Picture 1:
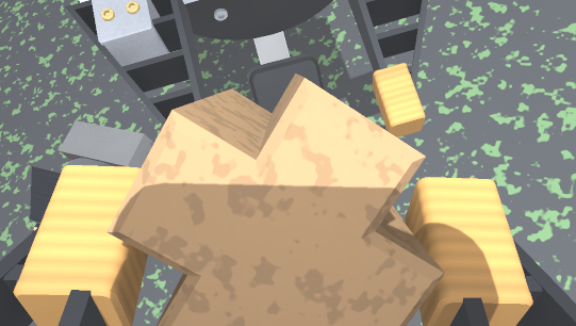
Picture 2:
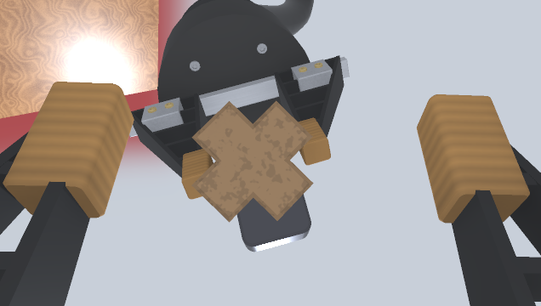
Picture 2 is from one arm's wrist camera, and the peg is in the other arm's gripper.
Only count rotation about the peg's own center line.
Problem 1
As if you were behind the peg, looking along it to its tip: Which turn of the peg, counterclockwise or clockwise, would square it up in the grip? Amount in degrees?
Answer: Counterclockwise, 30°
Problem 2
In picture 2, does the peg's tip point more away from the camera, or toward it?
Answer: Toward
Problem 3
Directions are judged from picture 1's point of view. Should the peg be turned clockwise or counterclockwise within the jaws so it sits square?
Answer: Counterclockwise
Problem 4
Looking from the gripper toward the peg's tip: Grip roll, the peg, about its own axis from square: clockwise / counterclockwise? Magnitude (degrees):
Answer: Clockwise, 30°
